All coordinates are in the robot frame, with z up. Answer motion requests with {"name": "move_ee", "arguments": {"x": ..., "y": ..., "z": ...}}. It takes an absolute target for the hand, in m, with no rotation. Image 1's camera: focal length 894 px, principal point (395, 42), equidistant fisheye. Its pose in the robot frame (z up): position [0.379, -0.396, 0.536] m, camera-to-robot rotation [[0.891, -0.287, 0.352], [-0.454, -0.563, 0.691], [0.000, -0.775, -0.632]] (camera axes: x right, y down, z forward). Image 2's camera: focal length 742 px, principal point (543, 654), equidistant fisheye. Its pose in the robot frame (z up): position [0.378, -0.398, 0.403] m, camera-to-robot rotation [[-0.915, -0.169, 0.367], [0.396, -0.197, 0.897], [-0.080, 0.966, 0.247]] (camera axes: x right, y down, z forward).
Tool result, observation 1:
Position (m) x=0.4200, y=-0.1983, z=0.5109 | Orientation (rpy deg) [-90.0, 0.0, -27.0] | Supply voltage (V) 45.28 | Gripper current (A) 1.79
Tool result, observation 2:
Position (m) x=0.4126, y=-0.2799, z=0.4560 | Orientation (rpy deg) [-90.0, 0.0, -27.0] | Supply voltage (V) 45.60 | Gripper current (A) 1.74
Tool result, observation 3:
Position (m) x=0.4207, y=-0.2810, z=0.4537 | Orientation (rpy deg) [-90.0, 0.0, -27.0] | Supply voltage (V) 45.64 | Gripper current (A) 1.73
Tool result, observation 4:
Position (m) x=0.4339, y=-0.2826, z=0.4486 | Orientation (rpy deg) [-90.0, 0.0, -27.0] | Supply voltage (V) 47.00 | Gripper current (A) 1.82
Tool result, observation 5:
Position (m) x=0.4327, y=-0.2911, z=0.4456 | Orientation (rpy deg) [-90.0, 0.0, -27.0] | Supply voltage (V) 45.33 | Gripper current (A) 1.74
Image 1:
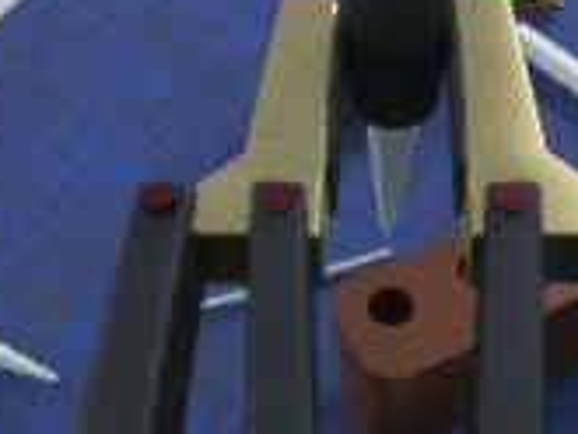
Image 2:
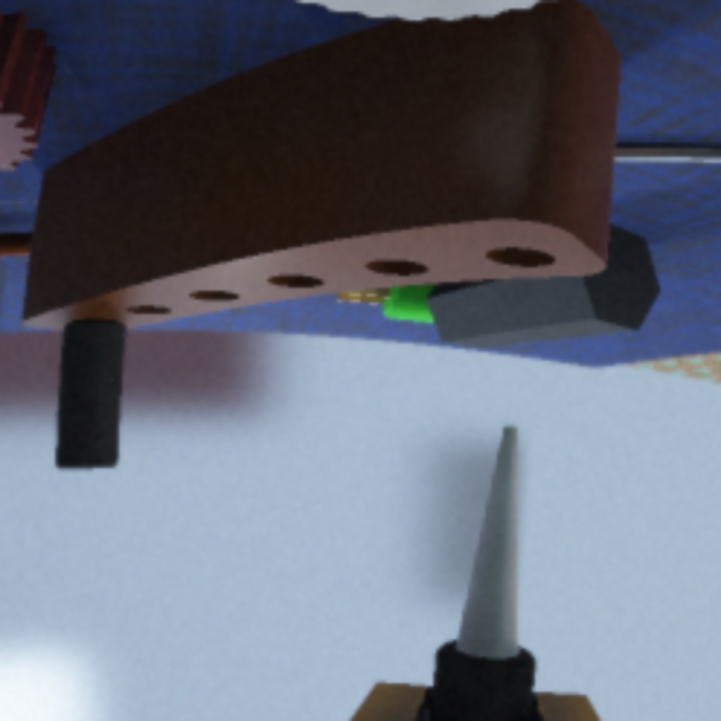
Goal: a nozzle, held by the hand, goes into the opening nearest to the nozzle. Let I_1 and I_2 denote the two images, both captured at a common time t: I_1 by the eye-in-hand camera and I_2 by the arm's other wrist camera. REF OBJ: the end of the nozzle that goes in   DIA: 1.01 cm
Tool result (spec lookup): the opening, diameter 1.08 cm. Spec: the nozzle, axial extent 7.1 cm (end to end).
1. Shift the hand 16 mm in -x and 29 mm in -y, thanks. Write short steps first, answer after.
Now at x=0.4327, y=-0.2911, z=0.4456
Move by x=-0.0160, y=-0.0290, z=0.0000
x: 0.4327 - 0.0160 = 0.4167
y: -0.2911 - 0.0290 = -0.3201
z: 0.4456 + 0.0000 = 0.4456
=> {"name": "move_ee", "arguments": {"x": 0.4167, "y": -0.3201, "z": 0.4456}}

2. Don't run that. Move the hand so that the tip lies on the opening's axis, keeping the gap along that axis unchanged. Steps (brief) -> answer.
Now at x=0.4327, y=-0.2911, z=0.4456
Move by x=0.0003, y=-0.0008, z=0.0000
x: 0.4327 + 0.0003 = 0.4330
y: -0.2911 - 0.0008 = -0.2919
z: 0.4456 + 0.0000 = 0.4456
=> {"name": "move_ee", "arguments": {"x": 0.4330, "y": -0.2919, "z": 0.4456}}
